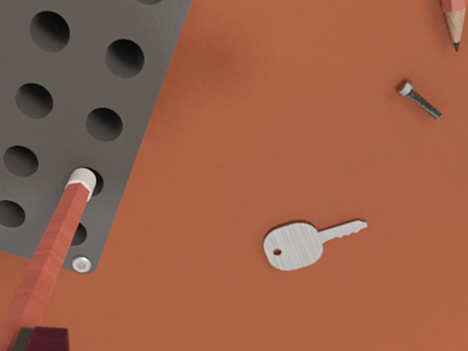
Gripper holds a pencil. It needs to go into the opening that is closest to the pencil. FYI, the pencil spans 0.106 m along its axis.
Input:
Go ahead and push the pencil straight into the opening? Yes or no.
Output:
No. Swing the pencil's tail end 3 deg to the right and 6 deg further from the camera, pivoting on its leading end. Move the pencil 1 mm to the right and 3 mm further from the camera. Then push it straight in.
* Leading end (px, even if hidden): (83, 178)
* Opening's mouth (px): (86, 182)
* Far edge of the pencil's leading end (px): (81, 186)
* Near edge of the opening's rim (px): (90, 168)
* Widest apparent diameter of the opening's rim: 35 px
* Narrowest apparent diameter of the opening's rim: 29 px
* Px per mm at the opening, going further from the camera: 2.6
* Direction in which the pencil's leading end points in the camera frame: [0.05, -0.52, 0.85]
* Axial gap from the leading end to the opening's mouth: 3 mm
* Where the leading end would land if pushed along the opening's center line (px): (85, 174)
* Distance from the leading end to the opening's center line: 3 mm
